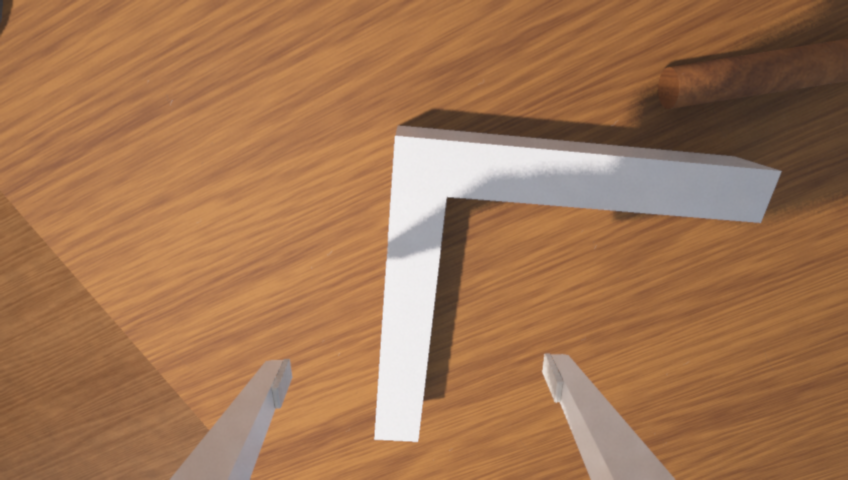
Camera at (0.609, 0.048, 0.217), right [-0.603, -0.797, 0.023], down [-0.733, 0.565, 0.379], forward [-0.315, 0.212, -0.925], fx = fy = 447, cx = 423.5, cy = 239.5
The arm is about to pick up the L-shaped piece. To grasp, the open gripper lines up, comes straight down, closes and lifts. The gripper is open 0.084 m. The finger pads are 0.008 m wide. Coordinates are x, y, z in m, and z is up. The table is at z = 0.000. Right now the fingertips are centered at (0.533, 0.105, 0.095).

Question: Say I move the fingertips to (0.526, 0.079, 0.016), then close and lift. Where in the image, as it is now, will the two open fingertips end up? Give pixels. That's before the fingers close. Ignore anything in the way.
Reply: (380, 245) and (552, 242)

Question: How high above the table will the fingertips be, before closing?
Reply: 0.016 m

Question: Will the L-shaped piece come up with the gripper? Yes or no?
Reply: Yes
